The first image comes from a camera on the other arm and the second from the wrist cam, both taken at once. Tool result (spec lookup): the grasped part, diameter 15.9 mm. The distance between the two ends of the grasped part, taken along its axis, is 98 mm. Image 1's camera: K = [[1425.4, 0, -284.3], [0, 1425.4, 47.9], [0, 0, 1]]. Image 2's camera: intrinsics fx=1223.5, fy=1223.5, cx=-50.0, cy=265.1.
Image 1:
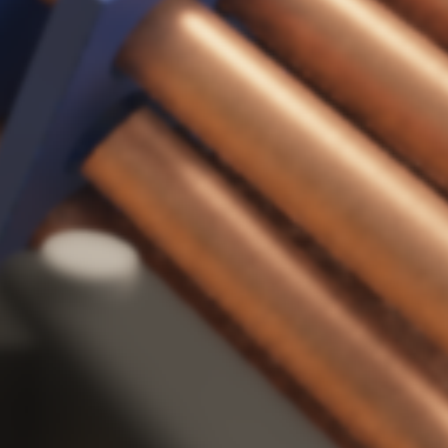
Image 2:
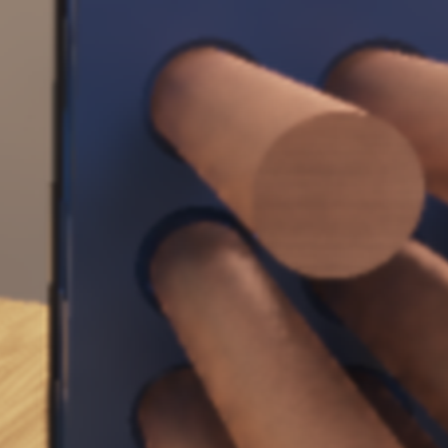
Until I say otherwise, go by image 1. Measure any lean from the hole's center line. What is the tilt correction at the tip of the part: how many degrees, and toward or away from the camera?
11° away from the camera

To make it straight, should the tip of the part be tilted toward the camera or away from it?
The tip should be tilted 11° away from the camera.

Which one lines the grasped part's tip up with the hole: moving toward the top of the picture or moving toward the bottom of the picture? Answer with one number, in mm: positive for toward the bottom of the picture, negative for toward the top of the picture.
0.0

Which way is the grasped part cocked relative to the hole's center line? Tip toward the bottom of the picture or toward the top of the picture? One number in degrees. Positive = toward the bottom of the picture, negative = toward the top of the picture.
-1

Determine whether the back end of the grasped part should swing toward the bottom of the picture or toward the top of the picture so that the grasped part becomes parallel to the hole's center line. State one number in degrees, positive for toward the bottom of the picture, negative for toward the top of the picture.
-1

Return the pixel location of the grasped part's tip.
(113, 139)

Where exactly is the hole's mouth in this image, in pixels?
(106, 132)

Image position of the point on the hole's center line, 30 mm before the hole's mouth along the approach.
(239, 254)

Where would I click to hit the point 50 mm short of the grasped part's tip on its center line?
(342, 355)

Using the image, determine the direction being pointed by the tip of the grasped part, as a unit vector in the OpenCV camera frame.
[-0.66, -0.68, 0.32]

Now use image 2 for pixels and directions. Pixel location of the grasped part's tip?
(200, 269)

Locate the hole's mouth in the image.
(197, 266)

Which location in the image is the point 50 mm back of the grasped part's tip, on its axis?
(304, 430)

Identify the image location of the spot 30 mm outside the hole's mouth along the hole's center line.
(231, 320)

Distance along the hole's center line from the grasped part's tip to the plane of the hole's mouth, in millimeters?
1.6 mm

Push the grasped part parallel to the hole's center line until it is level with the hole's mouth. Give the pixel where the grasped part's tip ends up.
(198, 267)

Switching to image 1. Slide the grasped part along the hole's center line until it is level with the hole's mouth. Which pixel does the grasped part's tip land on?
(106, 132)

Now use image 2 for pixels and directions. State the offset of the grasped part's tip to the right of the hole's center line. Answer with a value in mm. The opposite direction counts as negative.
0.1

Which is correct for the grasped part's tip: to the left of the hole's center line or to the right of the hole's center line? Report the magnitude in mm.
Right, 0.1 mm
